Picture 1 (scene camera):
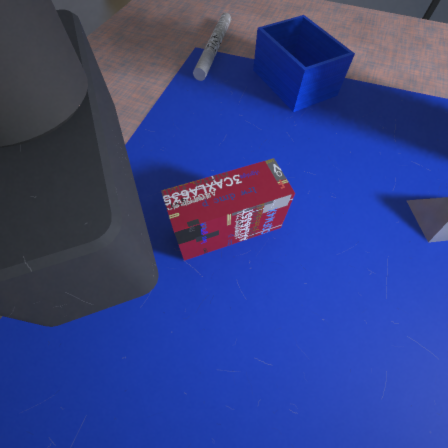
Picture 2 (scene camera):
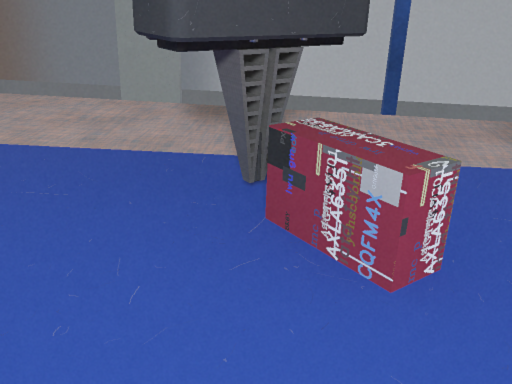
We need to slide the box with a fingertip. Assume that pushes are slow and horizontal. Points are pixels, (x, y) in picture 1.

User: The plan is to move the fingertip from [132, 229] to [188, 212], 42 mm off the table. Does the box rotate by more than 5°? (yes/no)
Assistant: no
